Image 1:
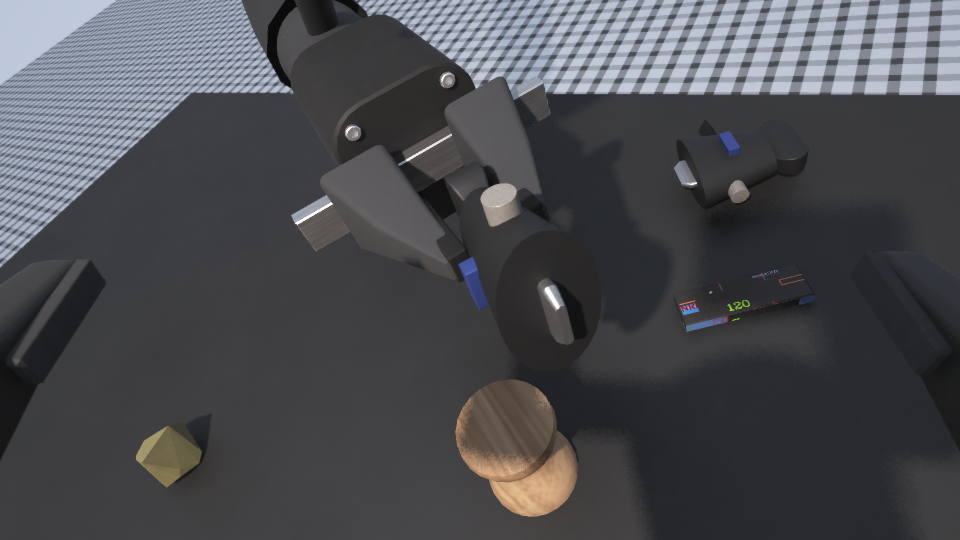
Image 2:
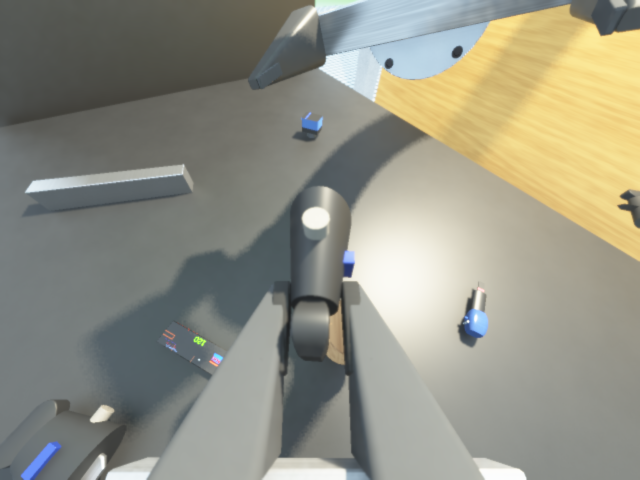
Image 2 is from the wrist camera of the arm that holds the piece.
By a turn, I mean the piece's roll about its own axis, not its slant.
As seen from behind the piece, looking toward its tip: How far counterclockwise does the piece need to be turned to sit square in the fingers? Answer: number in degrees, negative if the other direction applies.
-3
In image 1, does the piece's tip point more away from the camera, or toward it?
Toward
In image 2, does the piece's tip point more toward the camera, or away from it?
Away
